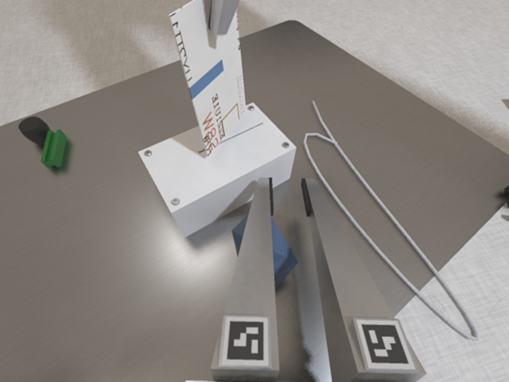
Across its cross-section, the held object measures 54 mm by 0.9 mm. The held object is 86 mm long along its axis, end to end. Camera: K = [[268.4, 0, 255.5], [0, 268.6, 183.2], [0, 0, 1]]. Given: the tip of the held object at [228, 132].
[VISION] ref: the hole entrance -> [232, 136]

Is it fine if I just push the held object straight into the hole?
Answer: No. Tilt the held object's tail end 3 deg to the right and 6 deg toward the viewer, pivoting on its tip. Turn it 29 deg clockwise, as seen from its tail end. Move the held object 0.0027 m to the right and 0.0013 m toward the viewer. Then guide it straight in.
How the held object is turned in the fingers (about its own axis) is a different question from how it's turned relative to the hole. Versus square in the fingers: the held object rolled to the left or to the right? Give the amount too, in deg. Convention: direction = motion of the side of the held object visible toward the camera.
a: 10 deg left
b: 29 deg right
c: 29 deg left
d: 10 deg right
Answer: b
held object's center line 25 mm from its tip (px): [223, 102]
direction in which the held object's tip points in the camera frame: [0.05, 0.62, 0.78]
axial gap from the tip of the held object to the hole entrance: 0.0037 m
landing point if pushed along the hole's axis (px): [228, 135]
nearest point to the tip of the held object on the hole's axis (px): [231, 133]
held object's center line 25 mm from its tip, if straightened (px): [225, 104]
